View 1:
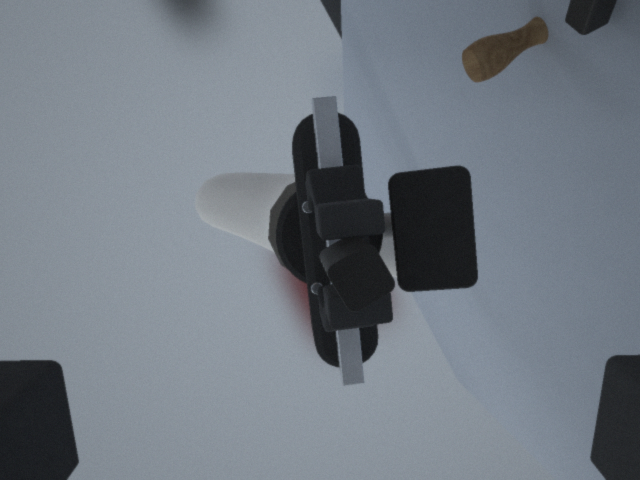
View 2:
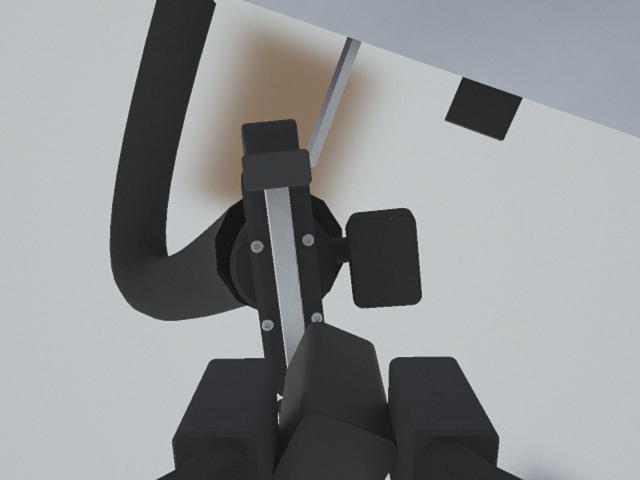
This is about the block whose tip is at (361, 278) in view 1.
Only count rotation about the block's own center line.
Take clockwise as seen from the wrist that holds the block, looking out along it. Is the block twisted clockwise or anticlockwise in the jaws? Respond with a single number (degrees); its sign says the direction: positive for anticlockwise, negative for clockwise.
-25

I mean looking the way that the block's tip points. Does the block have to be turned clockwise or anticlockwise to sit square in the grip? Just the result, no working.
anticlockwise

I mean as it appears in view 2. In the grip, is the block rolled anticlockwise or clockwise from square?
clockwise

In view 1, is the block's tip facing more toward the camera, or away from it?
toward
